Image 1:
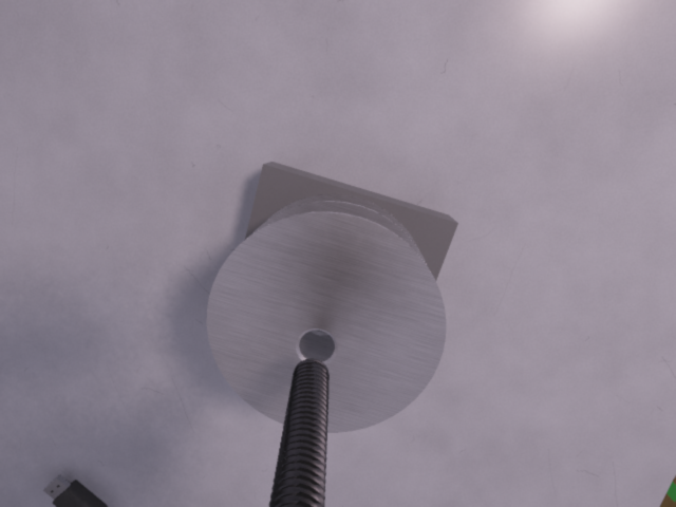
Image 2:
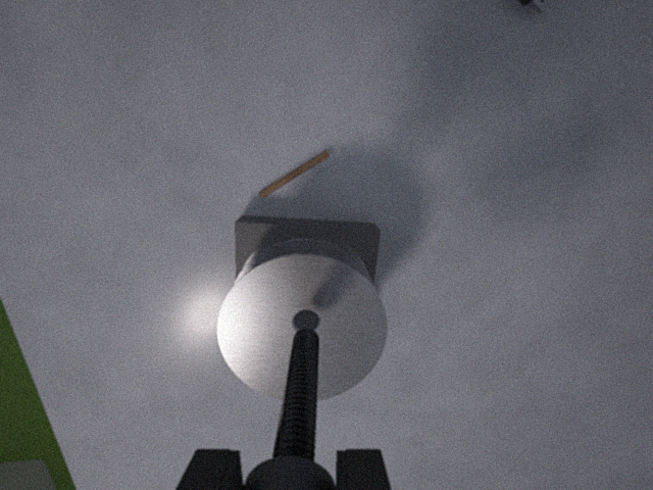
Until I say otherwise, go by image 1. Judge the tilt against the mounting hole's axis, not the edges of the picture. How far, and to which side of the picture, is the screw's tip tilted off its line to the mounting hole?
3° to the left

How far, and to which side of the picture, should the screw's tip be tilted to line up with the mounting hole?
3° to the right

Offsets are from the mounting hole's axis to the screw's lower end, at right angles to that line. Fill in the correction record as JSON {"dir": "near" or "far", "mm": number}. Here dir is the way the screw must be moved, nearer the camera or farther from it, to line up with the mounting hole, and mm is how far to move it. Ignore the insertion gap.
{"dir": "near", "mm": 1.0}

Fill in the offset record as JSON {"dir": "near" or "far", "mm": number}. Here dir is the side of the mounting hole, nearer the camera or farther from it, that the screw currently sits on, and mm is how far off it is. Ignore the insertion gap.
{"dir": "far", "mm": 1.0}

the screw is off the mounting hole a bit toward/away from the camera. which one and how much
away, 1.0 mm
